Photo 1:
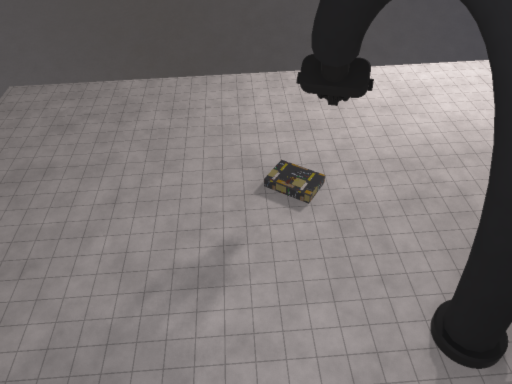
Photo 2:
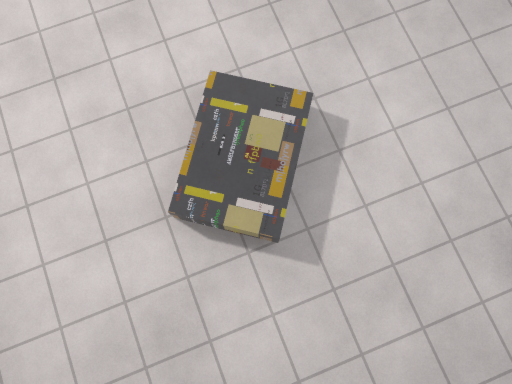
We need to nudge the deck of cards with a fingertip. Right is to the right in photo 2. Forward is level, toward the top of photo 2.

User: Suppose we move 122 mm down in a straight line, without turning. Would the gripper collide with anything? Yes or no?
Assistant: No
